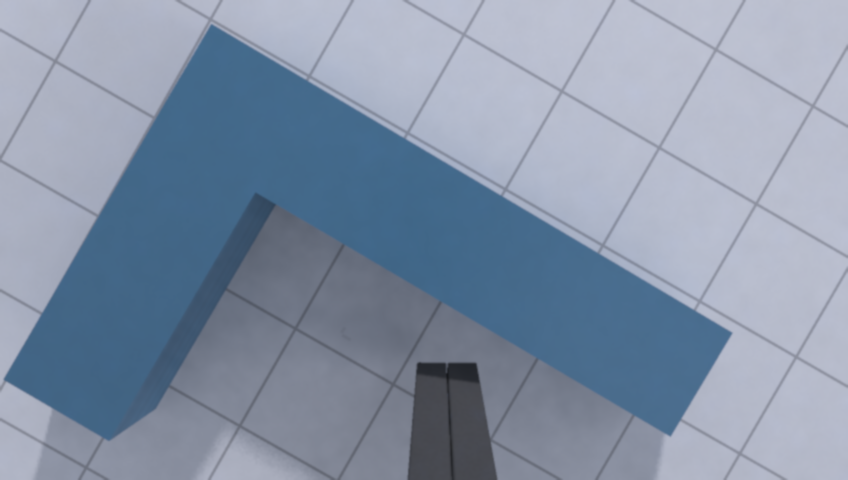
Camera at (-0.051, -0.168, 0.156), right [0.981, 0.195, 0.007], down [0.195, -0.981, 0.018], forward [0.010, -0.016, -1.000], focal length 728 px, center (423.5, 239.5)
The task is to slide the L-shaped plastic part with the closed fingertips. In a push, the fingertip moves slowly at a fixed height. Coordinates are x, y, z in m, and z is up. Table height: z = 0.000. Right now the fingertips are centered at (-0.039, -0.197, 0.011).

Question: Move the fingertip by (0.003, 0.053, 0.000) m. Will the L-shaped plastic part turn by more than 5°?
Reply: Yes.

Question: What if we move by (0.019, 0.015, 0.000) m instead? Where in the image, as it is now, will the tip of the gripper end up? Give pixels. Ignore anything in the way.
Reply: (555, 327)

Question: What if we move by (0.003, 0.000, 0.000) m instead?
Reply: (461, 384)
